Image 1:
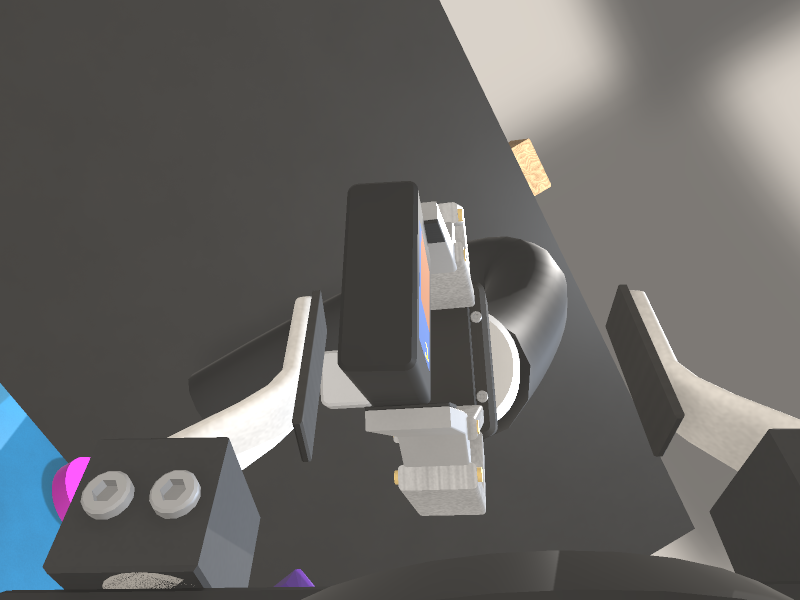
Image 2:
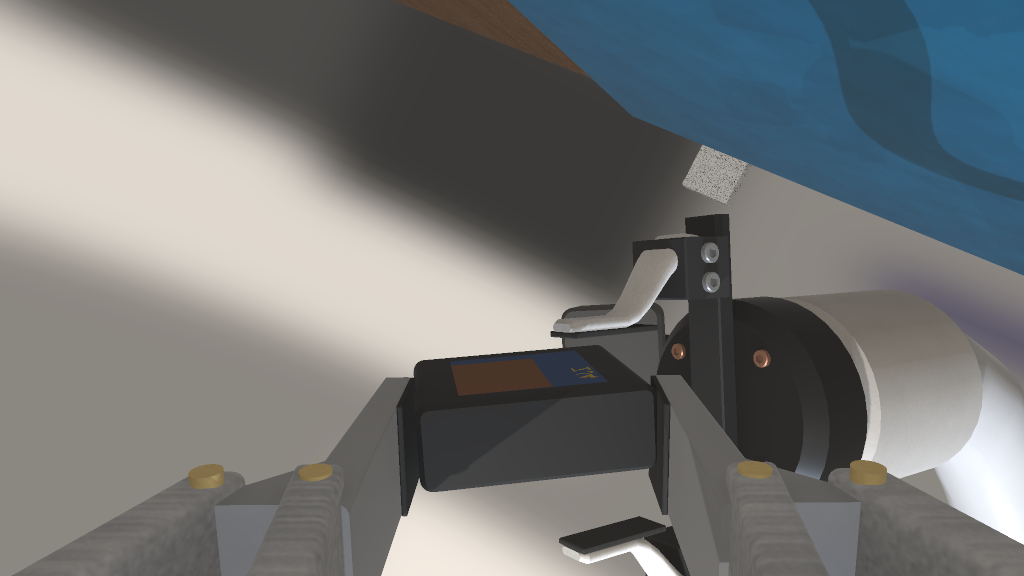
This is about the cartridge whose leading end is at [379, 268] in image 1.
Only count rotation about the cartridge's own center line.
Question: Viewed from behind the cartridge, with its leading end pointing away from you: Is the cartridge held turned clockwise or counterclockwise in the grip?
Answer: Counterclockwise

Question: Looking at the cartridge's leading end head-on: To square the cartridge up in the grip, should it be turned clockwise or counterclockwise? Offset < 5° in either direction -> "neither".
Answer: neither

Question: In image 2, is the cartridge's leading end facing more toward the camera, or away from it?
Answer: Away
